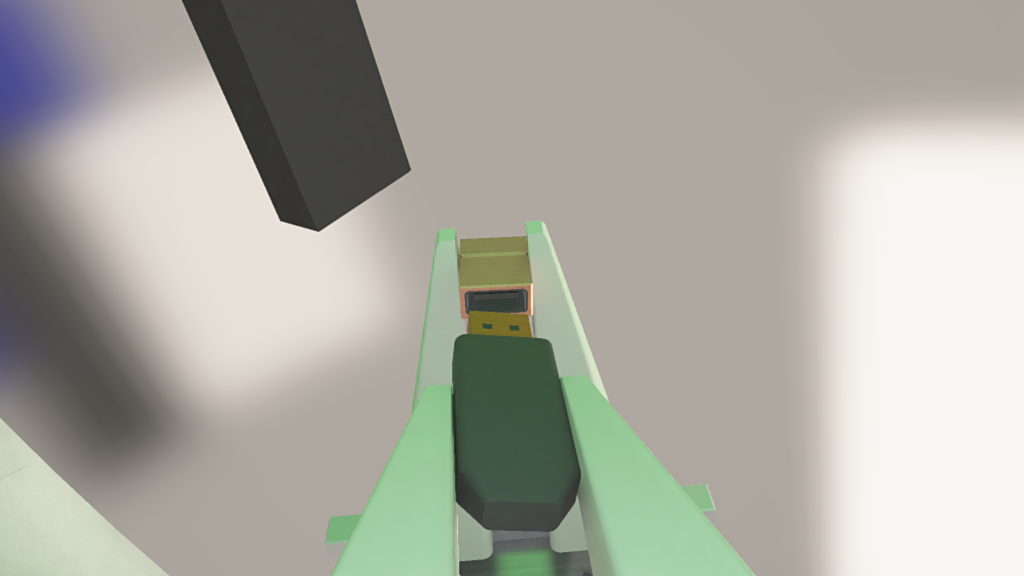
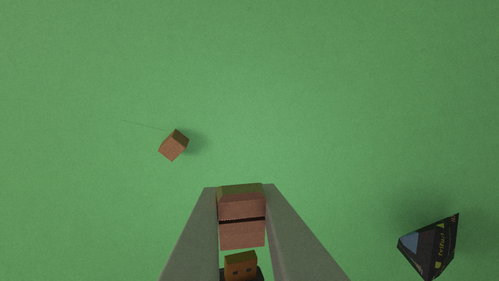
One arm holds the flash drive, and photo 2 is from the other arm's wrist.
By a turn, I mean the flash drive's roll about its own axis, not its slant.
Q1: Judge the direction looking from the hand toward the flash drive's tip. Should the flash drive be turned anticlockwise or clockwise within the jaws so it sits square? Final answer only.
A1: anticlockwise

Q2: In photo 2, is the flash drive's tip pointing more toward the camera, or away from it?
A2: toward
